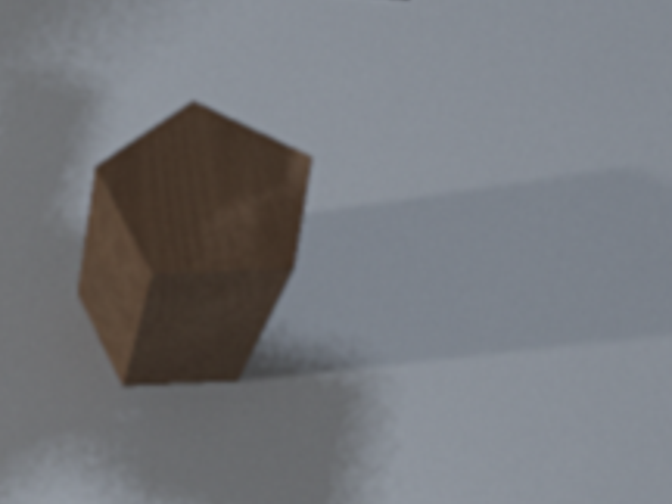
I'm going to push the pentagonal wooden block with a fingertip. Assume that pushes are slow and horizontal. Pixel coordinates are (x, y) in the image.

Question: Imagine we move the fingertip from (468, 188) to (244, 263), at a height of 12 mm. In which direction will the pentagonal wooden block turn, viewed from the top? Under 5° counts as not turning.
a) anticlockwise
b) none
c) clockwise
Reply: b
